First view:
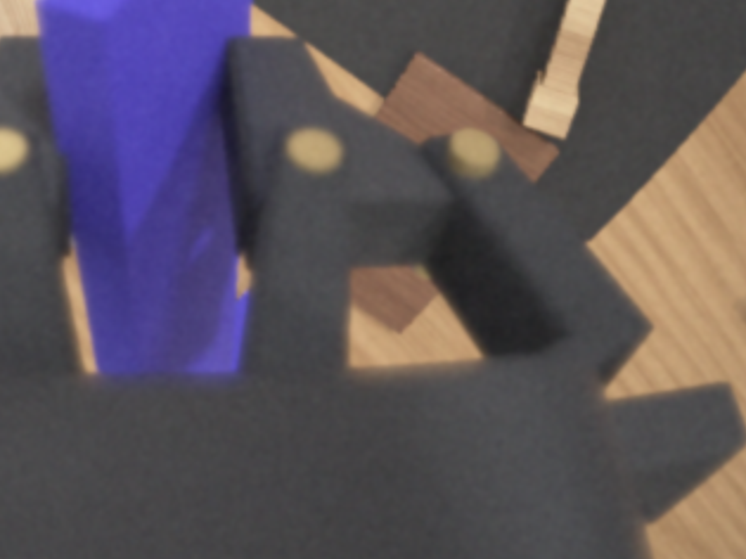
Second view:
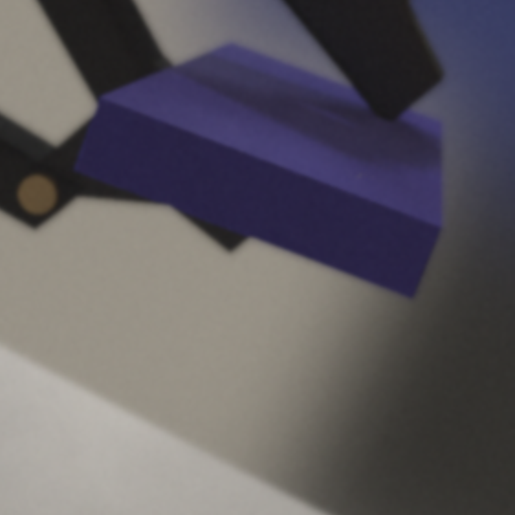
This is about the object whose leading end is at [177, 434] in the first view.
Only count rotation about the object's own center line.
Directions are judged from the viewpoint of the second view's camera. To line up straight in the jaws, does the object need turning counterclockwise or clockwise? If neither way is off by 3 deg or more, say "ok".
Clockwise

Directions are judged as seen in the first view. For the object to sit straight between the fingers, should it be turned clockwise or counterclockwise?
Counterclockwise
